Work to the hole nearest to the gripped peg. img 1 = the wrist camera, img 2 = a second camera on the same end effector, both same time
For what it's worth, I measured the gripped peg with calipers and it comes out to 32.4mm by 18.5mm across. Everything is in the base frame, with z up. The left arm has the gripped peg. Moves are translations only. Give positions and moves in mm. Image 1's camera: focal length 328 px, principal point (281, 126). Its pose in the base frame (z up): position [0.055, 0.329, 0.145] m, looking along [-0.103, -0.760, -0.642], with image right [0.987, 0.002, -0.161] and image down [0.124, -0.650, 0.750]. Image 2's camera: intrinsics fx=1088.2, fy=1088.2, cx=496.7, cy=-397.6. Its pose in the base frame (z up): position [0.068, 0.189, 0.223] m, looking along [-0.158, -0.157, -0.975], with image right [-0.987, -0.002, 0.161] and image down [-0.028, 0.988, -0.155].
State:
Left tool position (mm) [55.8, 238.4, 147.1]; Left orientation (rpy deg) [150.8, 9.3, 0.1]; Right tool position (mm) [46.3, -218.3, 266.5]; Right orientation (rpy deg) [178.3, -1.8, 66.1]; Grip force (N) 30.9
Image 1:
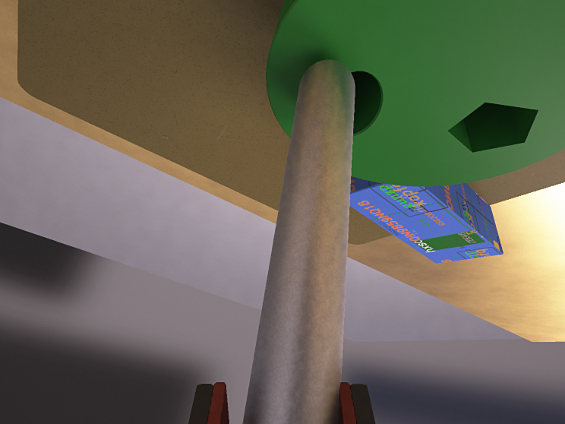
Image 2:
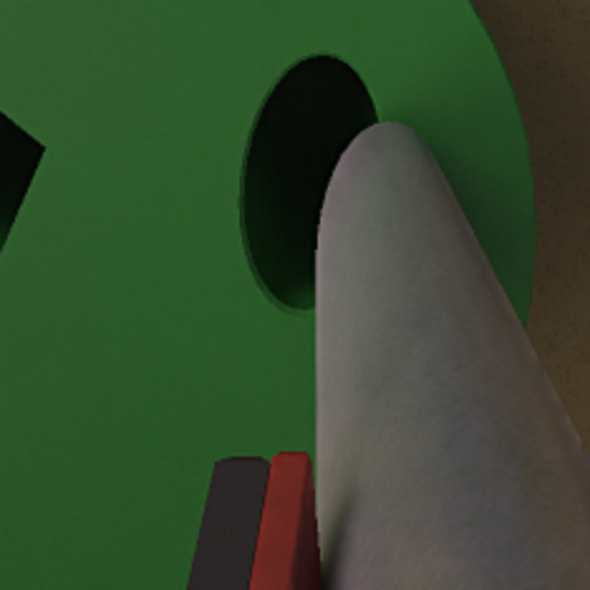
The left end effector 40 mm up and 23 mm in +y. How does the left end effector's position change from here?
[0.0, 23.0, 40.0]

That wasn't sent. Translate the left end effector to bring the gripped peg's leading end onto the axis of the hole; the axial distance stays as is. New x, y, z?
[65.6, 230.1, 147.1]
